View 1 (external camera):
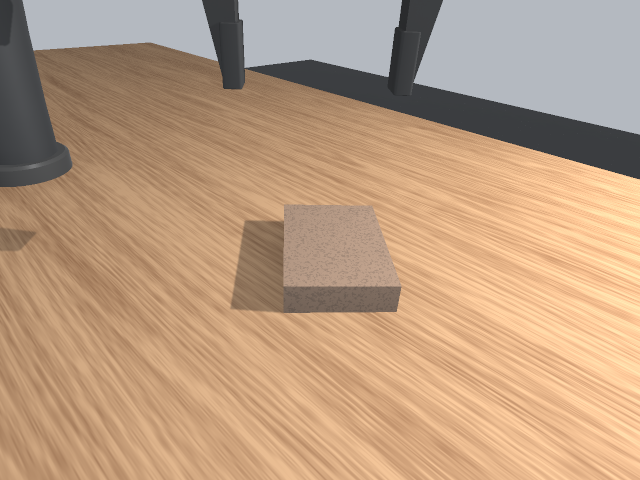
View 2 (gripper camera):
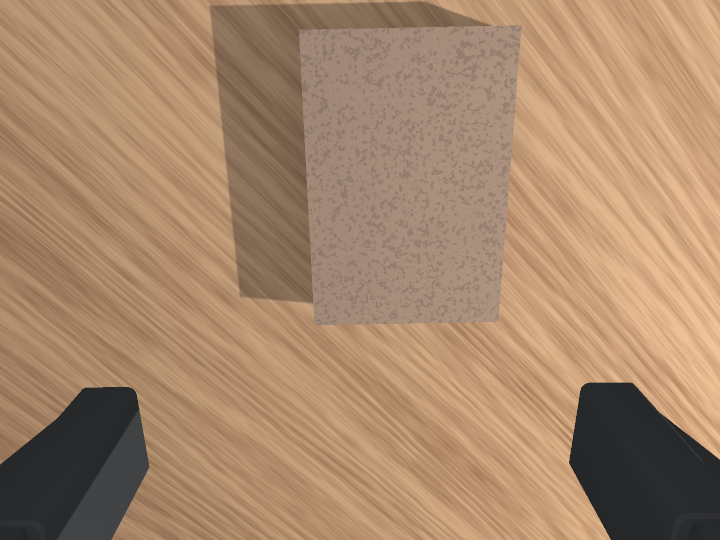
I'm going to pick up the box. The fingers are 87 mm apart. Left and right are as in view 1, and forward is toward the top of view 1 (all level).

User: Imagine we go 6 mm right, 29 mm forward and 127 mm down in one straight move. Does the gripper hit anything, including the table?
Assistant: Yes.
